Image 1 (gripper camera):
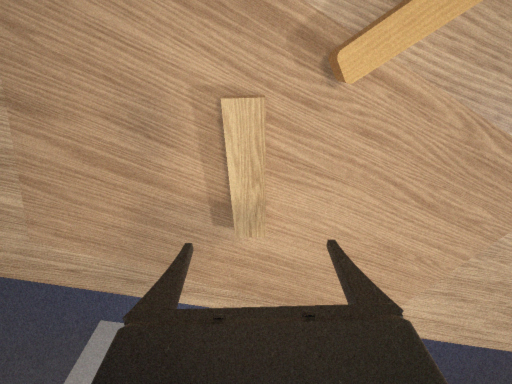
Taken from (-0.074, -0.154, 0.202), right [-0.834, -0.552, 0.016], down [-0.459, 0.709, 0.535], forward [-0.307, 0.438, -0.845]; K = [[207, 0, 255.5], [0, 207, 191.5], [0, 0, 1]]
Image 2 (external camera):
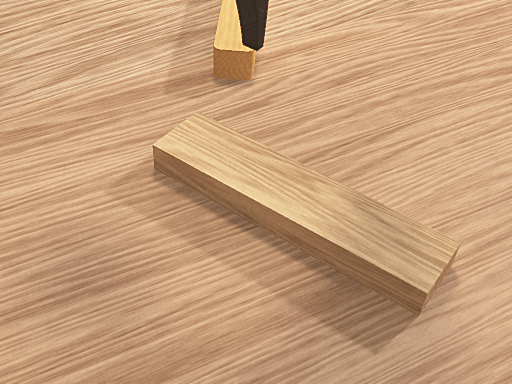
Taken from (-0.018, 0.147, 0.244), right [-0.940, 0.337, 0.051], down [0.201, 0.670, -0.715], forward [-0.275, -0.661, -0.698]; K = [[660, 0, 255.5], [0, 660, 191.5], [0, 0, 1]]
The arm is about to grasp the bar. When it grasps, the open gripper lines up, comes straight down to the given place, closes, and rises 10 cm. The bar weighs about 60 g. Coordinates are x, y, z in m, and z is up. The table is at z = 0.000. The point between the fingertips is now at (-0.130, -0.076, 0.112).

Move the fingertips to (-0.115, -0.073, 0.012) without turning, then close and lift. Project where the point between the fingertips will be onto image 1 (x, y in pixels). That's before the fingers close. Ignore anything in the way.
(242, 166)

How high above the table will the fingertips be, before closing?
0.012 m

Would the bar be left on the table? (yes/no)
no

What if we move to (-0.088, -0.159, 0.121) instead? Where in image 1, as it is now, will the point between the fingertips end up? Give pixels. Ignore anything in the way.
(294, 73)

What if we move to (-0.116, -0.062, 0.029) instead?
(236, 183)

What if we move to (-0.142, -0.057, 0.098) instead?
(258, 252)

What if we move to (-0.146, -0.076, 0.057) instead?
(272, 204)

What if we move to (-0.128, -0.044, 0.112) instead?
(230, 270)

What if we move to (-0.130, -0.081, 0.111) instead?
(263, 238)

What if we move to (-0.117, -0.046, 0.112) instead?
(218, 263)
